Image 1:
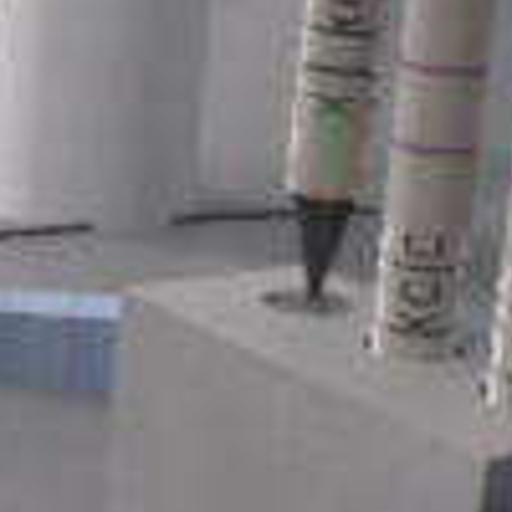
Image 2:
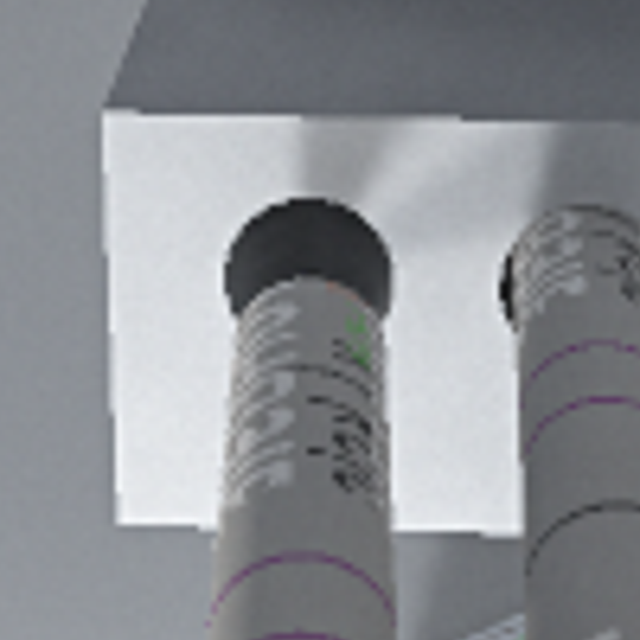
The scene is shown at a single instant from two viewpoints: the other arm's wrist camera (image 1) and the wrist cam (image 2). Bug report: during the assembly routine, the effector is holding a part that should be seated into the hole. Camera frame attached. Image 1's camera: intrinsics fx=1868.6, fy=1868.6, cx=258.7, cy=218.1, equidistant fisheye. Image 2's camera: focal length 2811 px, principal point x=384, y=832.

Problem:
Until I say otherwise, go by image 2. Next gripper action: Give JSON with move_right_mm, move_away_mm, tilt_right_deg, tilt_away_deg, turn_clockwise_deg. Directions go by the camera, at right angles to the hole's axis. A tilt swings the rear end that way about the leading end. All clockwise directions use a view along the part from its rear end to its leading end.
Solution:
{"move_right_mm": -0.1, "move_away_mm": 0.6, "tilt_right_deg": -2, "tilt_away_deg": 0, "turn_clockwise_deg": 0}
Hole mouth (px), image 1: x=309, y=302
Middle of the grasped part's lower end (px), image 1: x=313, y=300
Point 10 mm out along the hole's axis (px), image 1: x=315, y=238
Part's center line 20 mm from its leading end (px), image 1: x=328, y=173
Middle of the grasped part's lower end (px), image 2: x=311, y=275
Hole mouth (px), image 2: x=309, y=281
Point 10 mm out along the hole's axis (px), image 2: x=303, y=322
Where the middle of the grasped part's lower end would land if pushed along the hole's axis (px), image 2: x=311, y=274
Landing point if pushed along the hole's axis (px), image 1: x=313, y=301
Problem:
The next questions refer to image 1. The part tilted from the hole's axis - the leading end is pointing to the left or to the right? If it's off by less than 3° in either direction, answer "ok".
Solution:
ok
